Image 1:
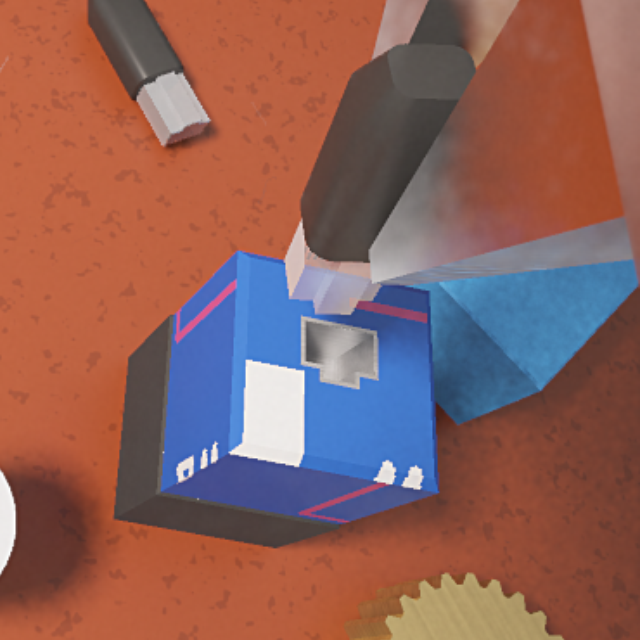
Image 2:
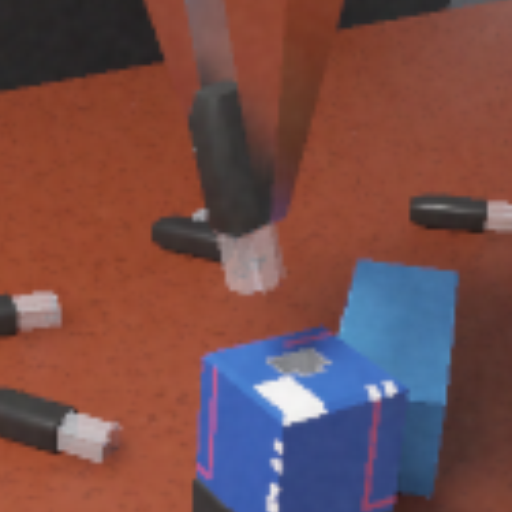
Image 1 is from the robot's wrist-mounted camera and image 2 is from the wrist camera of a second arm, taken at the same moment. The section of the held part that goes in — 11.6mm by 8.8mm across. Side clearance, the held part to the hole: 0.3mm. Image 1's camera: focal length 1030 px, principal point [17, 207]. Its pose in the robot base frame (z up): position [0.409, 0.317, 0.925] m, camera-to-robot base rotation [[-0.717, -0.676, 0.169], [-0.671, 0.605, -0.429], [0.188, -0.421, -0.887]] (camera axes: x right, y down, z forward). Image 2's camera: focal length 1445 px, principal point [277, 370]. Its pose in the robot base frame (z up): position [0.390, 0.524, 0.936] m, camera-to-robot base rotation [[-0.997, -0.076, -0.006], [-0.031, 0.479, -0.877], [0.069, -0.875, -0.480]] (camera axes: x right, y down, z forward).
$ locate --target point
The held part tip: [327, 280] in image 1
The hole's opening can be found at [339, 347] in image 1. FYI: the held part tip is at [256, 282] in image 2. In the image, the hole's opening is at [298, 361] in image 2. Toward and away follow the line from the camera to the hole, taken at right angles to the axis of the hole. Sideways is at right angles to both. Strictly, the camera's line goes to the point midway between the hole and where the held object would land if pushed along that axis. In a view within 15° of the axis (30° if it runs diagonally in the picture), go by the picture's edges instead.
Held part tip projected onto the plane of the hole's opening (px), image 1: [261, 332]
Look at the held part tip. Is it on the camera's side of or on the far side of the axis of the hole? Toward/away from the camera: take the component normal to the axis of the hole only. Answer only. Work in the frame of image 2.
Camera's side
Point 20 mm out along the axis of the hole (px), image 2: [304, 286]
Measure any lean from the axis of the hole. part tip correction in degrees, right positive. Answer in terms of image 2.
-13
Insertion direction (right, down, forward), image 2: [-0.07, 0.87, 0.48]
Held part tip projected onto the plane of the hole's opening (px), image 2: [250, 374]
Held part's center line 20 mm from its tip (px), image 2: [240, 201]
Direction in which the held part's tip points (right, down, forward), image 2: [0.16, 0.85, 0.50]
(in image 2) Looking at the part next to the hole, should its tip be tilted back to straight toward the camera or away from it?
Its tip should be tilted back toward the camera.
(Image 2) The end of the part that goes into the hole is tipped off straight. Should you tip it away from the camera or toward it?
toward
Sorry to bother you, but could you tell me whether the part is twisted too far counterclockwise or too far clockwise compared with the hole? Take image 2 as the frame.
Counterclockwise
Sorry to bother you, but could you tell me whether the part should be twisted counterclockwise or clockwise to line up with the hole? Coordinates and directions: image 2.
Clockwise
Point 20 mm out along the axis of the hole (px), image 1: [402, 307]
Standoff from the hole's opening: 24 mm
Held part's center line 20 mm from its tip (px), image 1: [365, 204]
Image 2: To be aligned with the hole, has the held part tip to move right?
Yes
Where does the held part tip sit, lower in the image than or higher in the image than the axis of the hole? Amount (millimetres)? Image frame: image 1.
9 mm higher
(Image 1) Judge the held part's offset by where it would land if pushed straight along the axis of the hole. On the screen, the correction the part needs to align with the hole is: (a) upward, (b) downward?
(b) downward
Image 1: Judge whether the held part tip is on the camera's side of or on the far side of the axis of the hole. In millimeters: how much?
10 mm to the camera's side
